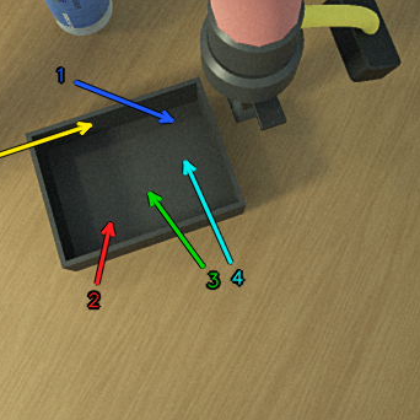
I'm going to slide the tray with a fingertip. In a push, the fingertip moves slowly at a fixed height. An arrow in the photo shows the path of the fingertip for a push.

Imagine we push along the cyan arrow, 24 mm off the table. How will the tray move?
It slides, and turns counterclockwise by about 30° (seen from above).
